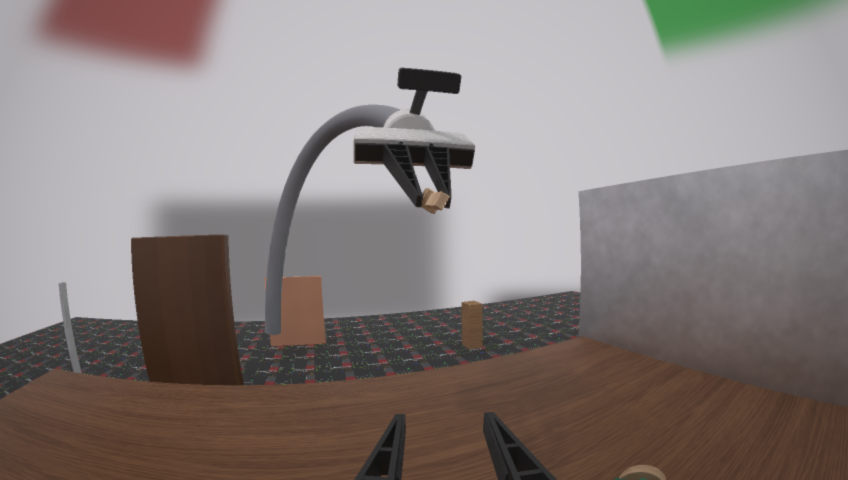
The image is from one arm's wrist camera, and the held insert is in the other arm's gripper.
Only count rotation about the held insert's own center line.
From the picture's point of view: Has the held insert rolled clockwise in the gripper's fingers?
Yes

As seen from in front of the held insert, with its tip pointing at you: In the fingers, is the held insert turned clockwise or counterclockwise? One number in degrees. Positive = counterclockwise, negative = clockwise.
-29

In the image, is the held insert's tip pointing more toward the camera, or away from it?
Toward

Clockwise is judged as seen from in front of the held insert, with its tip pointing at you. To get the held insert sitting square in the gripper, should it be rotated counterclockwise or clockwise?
Counterclockwise

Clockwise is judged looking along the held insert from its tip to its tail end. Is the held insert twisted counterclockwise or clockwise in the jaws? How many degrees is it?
29° clockwise
